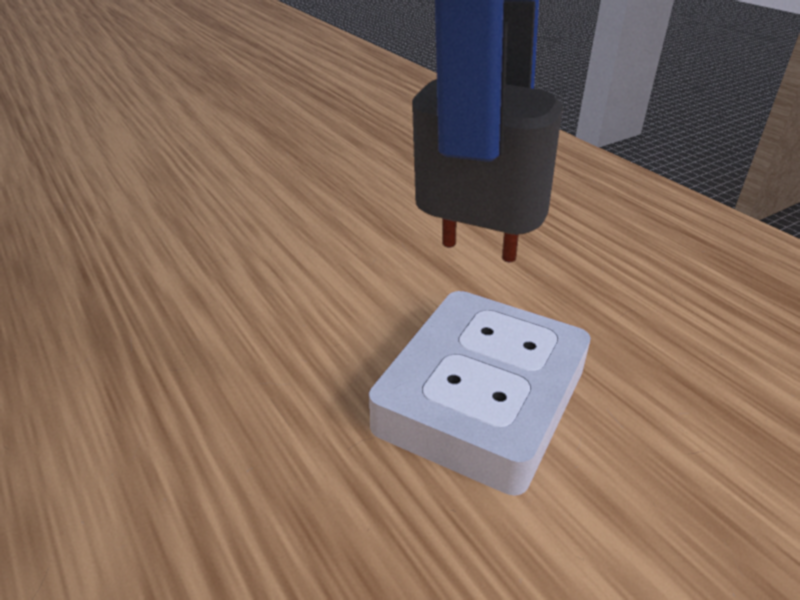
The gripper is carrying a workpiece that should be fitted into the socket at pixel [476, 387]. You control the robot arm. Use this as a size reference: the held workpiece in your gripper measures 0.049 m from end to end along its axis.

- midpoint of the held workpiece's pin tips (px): (478, 251)
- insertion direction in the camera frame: [0.00, 0.80, 0.60]
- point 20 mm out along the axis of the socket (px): (481, 348)
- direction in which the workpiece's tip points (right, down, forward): [0.06, 0.73, 0.68]
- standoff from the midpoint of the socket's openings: 71.4 mm
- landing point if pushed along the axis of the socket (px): (461, 415)
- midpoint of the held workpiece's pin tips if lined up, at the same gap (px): (495, 227)
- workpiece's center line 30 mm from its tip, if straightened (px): (487, 159)
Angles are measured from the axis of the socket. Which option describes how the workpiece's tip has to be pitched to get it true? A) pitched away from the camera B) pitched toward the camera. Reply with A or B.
B
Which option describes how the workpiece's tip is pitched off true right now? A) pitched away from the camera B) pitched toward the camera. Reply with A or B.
A
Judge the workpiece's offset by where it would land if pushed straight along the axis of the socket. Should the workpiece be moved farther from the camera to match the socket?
Yes
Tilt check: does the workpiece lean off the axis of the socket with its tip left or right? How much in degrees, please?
right, 2°
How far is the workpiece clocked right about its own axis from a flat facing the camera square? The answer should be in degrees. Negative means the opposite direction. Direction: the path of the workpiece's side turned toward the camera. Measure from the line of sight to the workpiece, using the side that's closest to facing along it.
-18
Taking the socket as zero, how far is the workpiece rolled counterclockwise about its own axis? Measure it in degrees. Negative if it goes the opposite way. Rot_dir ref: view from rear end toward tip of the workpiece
3
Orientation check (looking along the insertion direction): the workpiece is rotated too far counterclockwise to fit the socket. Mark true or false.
True
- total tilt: 7°
